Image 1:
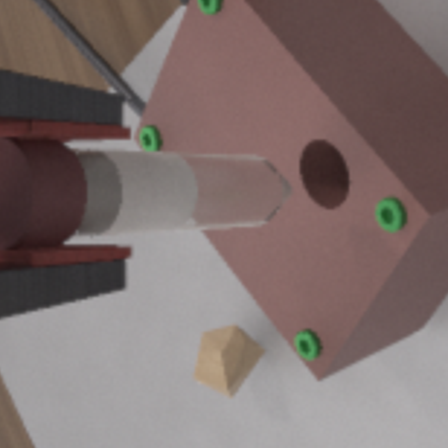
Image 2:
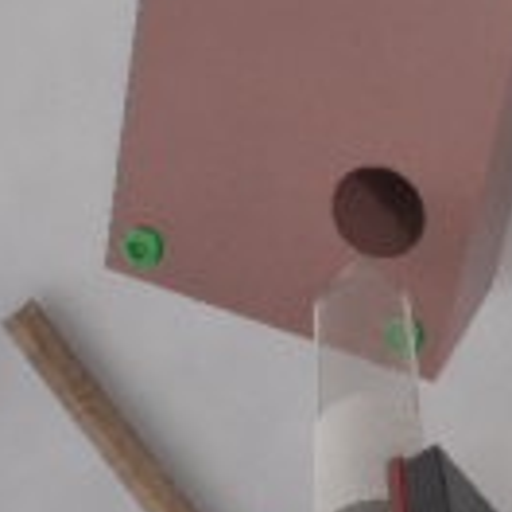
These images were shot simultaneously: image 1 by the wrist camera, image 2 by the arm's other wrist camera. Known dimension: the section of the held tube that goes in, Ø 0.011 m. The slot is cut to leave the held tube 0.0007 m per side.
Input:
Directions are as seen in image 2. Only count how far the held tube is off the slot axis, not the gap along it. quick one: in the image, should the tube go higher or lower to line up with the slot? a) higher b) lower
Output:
a
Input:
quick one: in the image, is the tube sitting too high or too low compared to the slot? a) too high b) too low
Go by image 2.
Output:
b
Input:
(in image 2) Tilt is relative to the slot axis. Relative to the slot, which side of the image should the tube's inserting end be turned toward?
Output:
Right
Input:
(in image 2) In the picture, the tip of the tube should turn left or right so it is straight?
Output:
right
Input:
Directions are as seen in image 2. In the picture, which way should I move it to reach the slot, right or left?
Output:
left
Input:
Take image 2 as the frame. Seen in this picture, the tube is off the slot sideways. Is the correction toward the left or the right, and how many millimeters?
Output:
Toward the left, 1.7 mm
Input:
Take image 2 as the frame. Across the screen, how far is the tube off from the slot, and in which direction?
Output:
1.7 mm to the right
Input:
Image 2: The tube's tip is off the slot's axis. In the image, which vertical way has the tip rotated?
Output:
Up
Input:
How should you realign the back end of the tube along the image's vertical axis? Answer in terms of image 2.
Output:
Tilt it up
